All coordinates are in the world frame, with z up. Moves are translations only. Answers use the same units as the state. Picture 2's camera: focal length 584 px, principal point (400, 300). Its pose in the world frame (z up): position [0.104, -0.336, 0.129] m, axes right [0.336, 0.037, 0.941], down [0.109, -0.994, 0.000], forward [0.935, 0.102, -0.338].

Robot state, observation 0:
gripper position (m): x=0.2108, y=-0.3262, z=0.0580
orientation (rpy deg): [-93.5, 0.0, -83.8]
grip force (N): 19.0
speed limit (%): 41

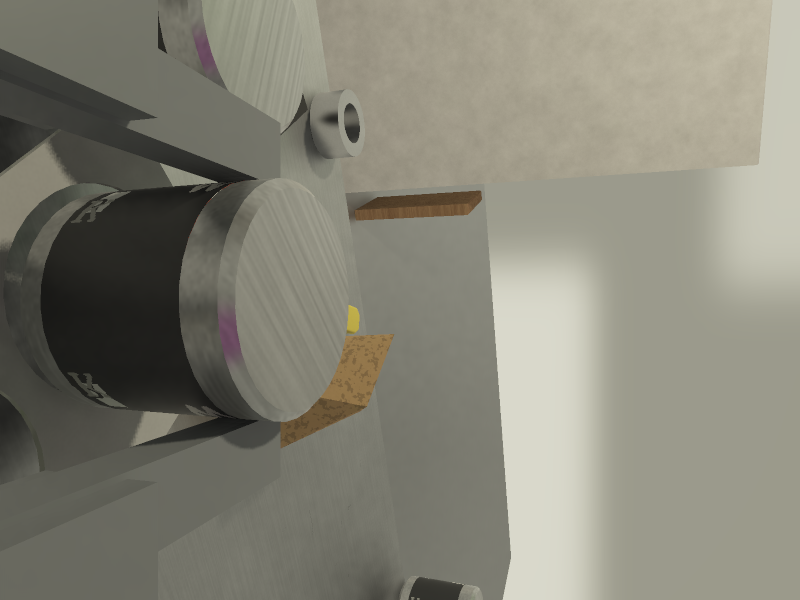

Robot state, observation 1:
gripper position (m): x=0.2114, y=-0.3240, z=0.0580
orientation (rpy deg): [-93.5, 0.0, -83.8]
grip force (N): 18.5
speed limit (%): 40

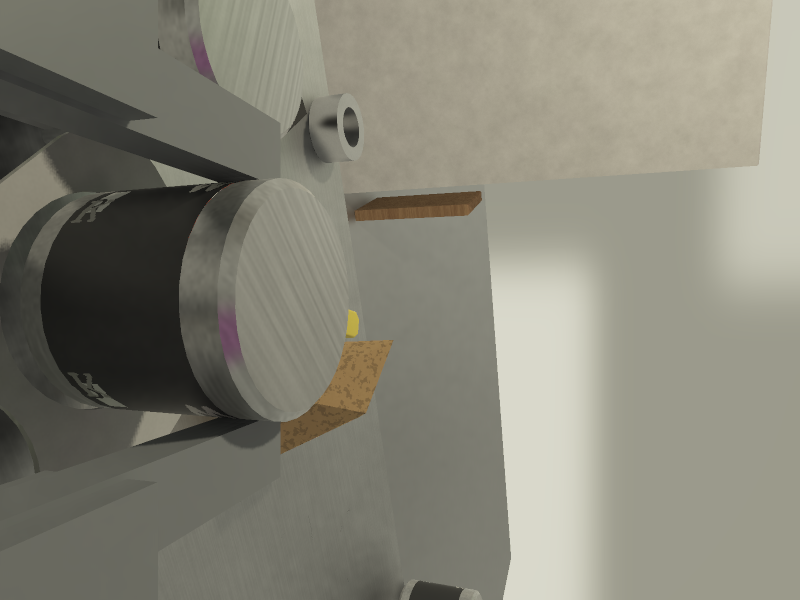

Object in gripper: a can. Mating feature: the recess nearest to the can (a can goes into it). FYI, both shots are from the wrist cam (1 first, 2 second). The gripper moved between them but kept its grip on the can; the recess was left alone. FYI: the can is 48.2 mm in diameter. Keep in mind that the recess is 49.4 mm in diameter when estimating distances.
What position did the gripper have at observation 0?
x=0.2108, y=-0.3262, z=0.0580
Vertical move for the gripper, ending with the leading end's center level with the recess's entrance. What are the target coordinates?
x=0.2114, y=-0.3240, z=0.0552
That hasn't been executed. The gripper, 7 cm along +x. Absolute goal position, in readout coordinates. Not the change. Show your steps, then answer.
Now at x=0.2114, y=-0.3240, z=0.0580
Move by x=0.0700, y=0.0000, z=0.0000
x: 0.2114 + 0.0700 = 0.2814
y: -0.3240 + 0.0000 = -0.3240
z: 0.0580 + 0.0000 = 0.0580
=> x=0.2814, y=-0.3240, z=0.0580
